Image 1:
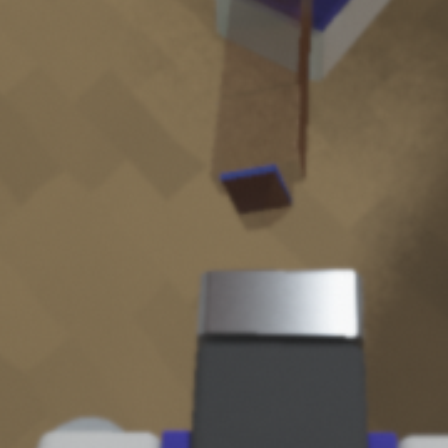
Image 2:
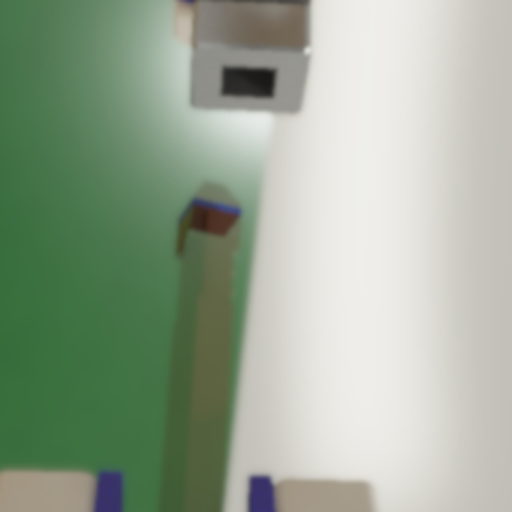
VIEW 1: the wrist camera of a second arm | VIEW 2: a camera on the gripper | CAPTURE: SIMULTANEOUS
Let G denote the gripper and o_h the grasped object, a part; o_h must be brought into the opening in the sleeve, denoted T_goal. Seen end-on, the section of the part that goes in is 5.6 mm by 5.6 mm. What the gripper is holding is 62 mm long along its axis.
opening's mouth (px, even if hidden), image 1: (280, 313)
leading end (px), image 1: (254, 222)
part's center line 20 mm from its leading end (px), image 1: (266, 72)
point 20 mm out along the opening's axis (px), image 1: (283, 141)
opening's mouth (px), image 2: (248, 82)
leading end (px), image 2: (211, 187)
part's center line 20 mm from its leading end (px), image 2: (200, 350)
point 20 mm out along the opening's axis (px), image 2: (243, 234)
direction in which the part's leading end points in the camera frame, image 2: [0.08, -0.83, 0.56]
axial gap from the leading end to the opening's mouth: 12.9 mm
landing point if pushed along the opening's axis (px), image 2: (216, 93)
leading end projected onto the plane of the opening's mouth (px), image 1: (250, 336)
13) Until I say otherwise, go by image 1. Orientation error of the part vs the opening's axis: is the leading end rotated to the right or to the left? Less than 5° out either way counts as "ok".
ok
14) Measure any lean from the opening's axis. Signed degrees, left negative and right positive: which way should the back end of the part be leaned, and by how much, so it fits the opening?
-2.1°
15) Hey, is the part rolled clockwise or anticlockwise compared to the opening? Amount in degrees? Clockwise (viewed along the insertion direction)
18.3° clockwise
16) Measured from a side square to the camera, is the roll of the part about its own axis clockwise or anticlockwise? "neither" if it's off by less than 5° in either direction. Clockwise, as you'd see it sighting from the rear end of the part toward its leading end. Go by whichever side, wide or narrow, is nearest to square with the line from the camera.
clockwise
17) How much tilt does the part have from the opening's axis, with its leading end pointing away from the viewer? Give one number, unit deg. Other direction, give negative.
-0.7
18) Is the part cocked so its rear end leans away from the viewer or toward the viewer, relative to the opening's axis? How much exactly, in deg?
0.7° away
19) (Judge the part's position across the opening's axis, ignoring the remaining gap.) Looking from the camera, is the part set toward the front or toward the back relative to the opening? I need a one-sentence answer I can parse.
It is set toward the back.
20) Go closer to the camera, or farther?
Closer.
